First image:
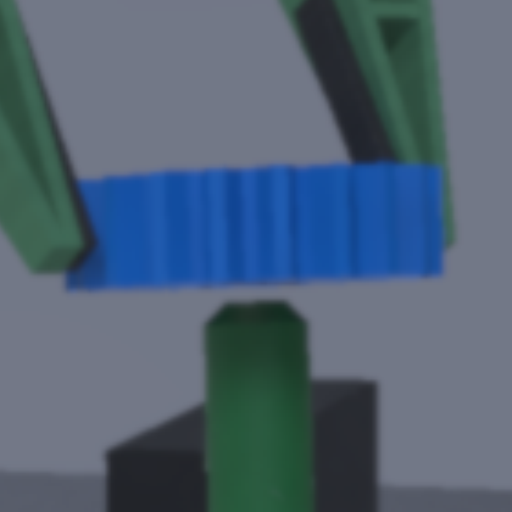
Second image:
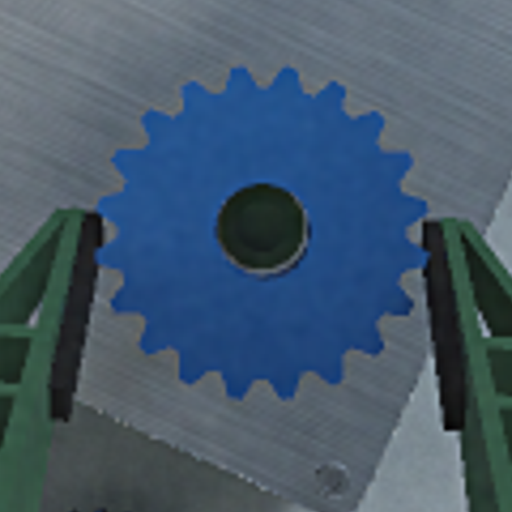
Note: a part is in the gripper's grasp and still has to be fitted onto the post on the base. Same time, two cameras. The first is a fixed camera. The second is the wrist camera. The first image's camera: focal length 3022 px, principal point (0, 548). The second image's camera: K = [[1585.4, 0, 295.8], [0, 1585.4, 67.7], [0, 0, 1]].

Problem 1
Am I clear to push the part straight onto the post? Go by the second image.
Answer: Yes. It's lined up and straight, so push it straight on.
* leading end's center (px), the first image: (253, 283)
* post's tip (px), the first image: (255, 301)
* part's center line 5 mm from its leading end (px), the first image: (251, 227)
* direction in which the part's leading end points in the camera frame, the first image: [0.04, 1.00, 0.07]
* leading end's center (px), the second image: (262, 228)
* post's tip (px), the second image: (261, 226)
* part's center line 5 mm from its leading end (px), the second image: (262, 230)
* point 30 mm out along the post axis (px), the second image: (261, 240)
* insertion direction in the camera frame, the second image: [-0.02, 0.06, 1.00]
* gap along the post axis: 1.6 mm
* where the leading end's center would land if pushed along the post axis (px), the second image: (262, 227)
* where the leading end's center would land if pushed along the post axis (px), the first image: (254, 301)
